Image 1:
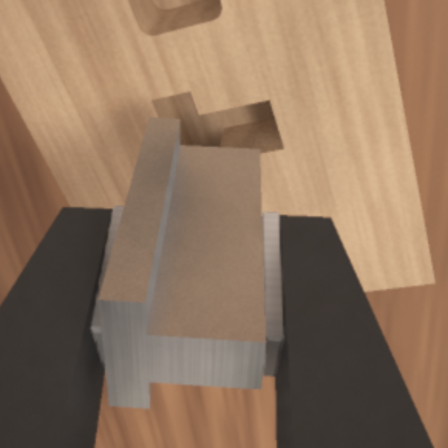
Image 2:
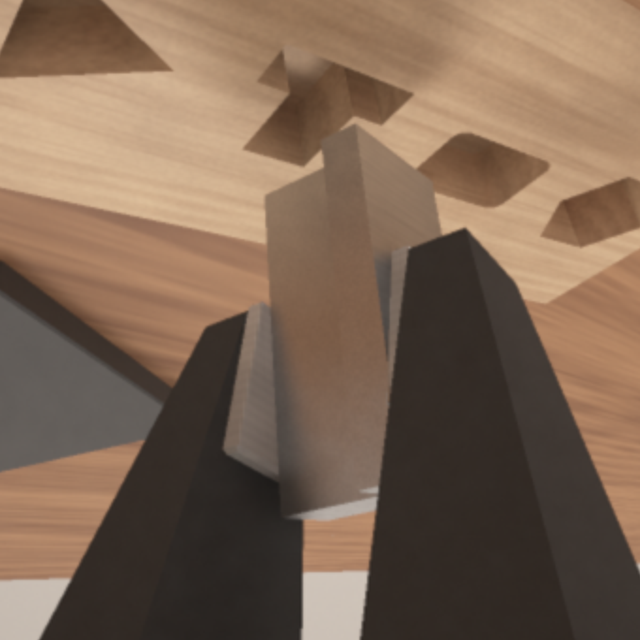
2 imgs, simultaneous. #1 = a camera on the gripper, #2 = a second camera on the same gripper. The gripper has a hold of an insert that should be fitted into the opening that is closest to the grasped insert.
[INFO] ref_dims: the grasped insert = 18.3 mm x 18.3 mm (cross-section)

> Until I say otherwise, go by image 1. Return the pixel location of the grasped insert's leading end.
(204, 166)

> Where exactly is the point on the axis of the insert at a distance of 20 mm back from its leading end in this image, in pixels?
(195, 246)

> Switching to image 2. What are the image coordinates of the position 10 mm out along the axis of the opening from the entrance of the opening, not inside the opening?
(320, 174)

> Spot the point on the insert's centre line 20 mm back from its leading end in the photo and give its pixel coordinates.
(354, 325)

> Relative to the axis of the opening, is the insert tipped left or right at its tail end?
Left

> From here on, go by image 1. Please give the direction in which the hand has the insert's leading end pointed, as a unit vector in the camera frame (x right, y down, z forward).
[0.07, -0.52, 0.85]

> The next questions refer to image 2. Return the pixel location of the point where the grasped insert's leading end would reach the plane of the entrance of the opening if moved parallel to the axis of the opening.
(326, 114)

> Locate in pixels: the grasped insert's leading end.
(337, 181)

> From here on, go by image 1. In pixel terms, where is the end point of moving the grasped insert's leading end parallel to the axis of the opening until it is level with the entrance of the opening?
(212, 130)

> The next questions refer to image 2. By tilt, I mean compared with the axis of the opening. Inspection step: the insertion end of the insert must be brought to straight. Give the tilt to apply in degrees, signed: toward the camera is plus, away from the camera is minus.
-3.4°

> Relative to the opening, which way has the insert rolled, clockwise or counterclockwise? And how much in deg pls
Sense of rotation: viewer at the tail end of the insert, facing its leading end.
19.1° clockwise

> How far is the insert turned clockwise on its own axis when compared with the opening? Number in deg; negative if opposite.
19.1

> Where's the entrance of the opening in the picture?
(311, 117)

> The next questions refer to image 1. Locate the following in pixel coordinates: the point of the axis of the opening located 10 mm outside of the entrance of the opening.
(216, 167)

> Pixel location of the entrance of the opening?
(222, 136)
